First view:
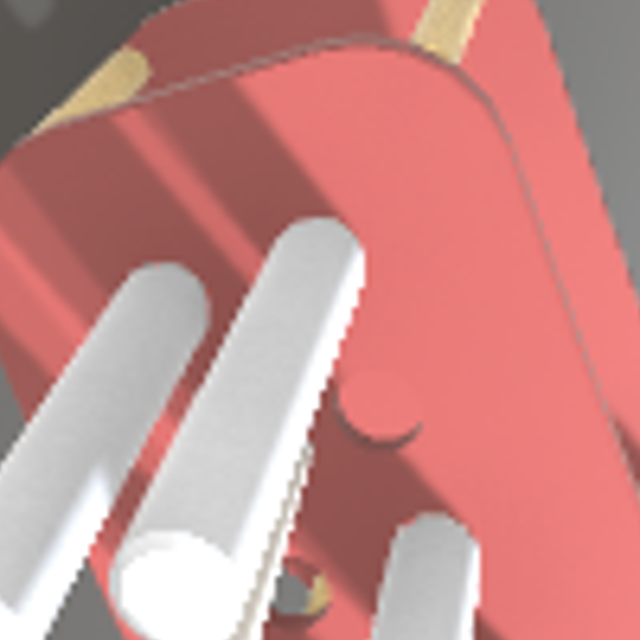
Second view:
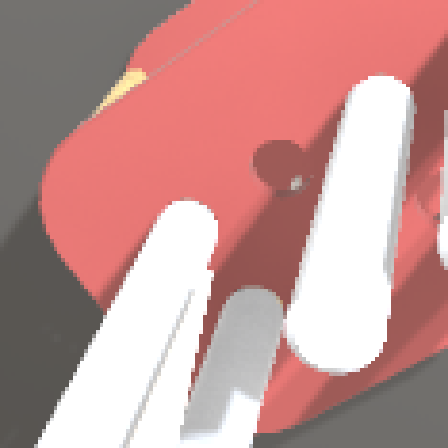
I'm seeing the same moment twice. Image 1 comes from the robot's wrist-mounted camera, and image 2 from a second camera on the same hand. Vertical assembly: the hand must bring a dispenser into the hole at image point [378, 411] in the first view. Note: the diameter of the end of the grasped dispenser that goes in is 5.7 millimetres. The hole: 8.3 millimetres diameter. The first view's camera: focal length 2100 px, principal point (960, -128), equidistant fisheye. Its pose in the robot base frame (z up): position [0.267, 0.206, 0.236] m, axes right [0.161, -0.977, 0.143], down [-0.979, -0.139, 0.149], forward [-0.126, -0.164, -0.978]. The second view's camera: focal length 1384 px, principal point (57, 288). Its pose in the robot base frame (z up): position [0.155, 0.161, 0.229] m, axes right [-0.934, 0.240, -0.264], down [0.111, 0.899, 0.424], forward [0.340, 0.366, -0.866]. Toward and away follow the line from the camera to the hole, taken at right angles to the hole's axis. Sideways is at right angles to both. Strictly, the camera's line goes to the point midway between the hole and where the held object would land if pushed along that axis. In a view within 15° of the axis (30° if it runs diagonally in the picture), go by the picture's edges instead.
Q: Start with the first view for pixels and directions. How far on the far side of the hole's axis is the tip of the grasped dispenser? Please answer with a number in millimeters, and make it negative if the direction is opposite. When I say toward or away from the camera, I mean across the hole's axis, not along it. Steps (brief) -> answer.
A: The first view: tip at (306, 448), hole at (378, 411)
The second view: tip at (207, 273), hole at (280, 169)
Let g be the gap along the axis, d the offset away from the first view's camera, and s the offset to the right in the first view
s ≈ -4.9 mm
In the first view it looks 4.7 mm out along the axis: 0.41 g + 0.91 d + 0.03 s = 4.7
In the second view it looks 14.6 mm out along the axis: 0.37 g - 0.26 d - 0.89 s = 14.6
Solving: g = 23.9 mm, d = -5.4 mm
Answer: -5.4
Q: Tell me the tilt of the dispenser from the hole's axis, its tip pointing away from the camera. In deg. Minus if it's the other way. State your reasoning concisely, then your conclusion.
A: Tip at (306, 448)
20 mm back along its center line: (258, 566)
If it were straight, that would be at (266, 561)
The difference has a component of 8.0 px away from the camera
At about 11.87 px/mm, that's 8.0 / 11.87 = 0.7 mm
Its rear end leans asin(0.7 / 20) = 2° that way, so its tip points towards the camera
Answer: -2
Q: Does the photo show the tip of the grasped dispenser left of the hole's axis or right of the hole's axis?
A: left
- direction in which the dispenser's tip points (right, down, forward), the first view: [-0.11, -0.17, 0.98]
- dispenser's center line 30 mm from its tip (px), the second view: (166, 402)
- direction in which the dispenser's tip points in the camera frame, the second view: [0.23, -0.45, 0.87]
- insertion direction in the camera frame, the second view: [0.26, -0.42, 0.87]
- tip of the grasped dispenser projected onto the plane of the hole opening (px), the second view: (238, 200)
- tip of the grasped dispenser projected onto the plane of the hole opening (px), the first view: (345, 341)
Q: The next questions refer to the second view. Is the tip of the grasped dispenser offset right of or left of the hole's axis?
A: left
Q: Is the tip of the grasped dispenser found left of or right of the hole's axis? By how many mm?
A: left, 3.8 mm
